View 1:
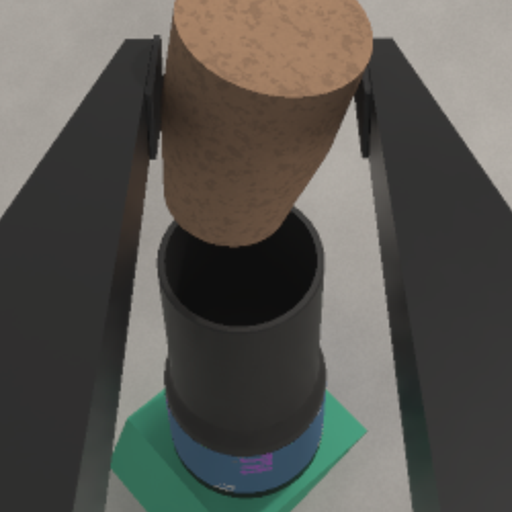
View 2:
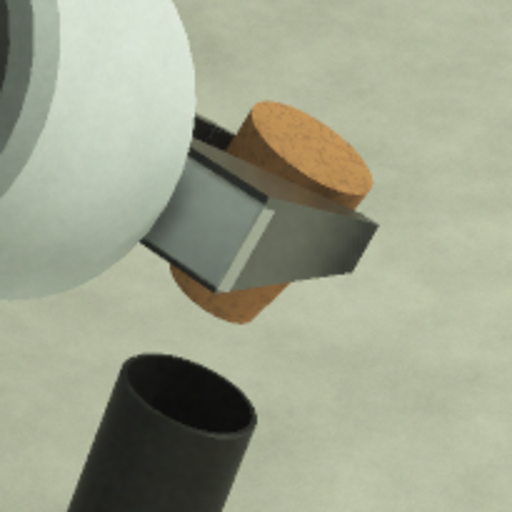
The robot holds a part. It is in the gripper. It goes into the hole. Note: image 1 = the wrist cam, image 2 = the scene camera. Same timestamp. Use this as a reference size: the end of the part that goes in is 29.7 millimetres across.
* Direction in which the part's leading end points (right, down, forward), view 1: [-0.20, 0.68, 0.71]
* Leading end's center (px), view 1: (225,195)
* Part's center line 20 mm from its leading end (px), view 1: (246,121)

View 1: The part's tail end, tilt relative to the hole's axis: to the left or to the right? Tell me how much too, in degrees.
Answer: 12° right

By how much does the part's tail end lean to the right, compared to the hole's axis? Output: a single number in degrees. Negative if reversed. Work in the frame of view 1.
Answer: +12
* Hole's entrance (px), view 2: (189,393)
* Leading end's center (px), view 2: (212,289)
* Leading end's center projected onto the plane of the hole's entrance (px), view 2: (172,392)
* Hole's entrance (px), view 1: (240,258)
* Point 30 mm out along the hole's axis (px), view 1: (237,170)
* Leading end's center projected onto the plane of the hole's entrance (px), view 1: (230,276)
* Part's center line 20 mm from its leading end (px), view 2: (257,224)

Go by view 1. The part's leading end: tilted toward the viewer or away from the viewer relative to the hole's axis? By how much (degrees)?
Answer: 4° toward

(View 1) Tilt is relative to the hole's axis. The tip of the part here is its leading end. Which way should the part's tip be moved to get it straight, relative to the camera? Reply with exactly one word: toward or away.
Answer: away

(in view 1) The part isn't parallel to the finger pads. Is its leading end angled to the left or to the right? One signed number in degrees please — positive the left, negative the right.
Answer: +12

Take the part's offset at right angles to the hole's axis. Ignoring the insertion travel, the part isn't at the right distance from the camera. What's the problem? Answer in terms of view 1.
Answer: It's too close to the camera.

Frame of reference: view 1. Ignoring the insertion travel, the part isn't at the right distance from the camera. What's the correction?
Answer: Move it farther from the camera.
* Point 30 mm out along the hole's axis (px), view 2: (231,284)

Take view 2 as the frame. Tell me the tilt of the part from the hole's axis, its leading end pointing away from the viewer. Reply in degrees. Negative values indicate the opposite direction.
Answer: +1
